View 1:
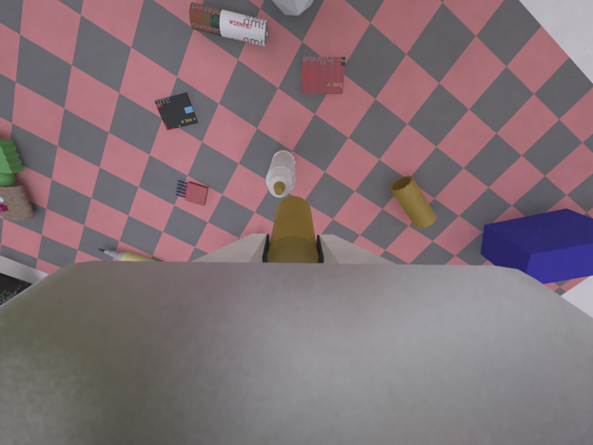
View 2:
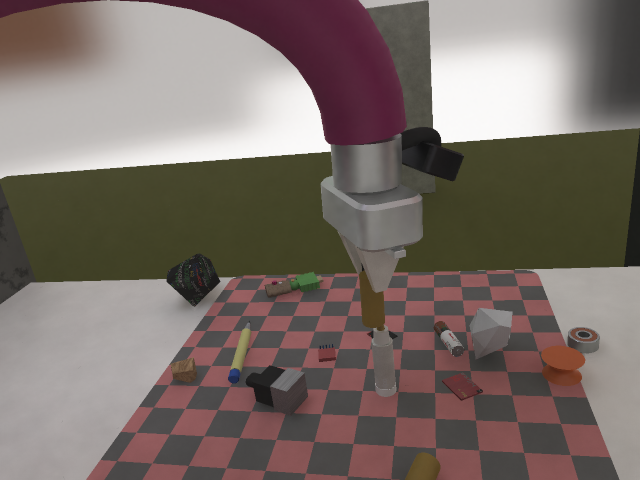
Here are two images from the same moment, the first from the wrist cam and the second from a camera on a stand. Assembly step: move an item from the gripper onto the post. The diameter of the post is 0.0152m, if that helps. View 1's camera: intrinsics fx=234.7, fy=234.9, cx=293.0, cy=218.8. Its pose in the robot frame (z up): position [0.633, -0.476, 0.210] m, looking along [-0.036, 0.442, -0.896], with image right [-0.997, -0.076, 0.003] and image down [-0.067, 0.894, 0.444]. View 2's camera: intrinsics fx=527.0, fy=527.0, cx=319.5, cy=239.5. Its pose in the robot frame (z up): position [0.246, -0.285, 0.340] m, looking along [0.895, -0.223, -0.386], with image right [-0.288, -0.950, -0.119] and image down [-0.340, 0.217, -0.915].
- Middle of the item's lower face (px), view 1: [293, 212]
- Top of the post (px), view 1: [278, 191]
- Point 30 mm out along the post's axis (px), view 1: [275, 213]
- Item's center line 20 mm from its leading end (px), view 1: [293, 227]
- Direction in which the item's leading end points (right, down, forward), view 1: [0.01, -0.41, 0.91]
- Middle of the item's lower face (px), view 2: [373, 322]
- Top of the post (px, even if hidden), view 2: [380, 320]
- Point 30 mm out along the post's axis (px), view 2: [377, 292]
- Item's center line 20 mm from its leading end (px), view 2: [372, 302]
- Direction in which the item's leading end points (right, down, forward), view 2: [0.09, 0.93, 0.37]
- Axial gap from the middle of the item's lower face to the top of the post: 6.8 mm
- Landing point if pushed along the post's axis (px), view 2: [374, 328]
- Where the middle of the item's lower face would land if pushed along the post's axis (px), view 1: [293, 207]

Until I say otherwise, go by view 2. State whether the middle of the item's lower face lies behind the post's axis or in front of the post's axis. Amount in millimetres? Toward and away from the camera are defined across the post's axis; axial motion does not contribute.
12.2 mm in front

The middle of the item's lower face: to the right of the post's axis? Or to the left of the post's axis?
Left

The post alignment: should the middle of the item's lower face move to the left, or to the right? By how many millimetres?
5.8 mm right
